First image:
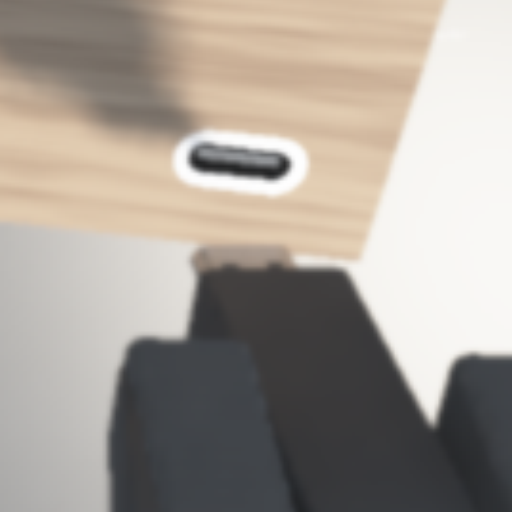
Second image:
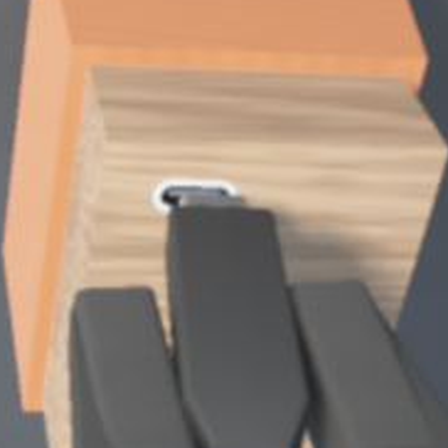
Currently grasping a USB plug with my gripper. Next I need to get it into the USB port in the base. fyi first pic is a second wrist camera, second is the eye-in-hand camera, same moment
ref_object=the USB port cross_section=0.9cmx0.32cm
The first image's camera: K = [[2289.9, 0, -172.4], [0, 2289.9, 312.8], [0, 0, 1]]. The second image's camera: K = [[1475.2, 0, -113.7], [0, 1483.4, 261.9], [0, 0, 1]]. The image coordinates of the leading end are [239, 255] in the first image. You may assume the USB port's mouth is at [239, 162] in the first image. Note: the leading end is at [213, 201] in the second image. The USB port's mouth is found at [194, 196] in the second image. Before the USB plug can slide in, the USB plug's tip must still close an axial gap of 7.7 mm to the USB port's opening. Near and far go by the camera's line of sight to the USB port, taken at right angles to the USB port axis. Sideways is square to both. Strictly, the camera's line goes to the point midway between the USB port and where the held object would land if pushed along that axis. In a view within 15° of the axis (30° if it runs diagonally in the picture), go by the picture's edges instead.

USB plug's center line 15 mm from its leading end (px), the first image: [293, 368]
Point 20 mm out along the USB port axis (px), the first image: [281, 301]
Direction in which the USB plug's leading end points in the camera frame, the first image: [-0.13, -0.58, 0.80]
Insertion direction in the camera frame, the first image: [-0.01, -0.57, 0.82]
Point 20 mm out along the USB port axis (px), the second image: [225, 288]
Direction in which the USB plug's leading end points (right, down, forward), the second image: [0.11, -0.56, 0.82]
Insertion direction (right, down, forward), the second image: [-0.01, -0.57, 0.82]
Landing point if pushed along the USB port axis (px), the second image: [202, 168]
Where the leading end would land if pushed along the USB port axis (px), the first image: [224, 204]
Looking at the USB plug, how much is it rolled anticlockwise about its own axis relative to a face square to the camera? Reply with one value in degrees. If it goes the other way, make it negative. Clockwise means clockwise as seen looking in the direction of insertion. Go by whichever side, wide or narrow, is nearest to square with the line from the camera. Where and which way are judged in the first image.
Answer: -30
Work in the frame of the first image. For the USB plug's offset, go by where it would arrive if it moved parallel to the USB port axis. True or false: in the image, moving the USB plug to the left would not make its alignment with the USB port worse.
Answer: False
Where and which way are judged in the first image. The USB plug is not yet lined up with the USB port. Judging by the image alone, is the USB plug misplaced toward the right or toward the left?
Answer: Toward the left
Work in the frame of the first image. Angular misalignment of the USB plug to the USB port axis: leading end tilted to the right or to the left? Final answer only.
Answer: Left
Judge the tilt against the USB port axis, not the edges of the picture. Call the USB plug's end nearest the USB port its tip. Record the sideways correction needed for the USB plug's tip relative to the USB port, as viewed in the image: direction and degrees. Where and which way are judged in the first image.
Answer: Right, 6°
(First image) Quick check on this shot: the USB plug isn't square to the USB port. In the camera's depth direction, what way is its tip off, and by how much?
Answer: Toward the camera, 3°
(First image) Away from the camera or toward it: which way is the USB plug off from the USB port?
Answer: away
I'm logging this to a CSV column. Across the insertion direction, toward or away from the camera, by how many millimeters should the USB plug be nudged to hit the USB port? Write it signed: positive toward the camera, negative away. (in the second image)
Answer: -3.6
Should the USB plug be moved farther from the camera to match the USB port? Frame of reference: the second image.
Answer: Yes
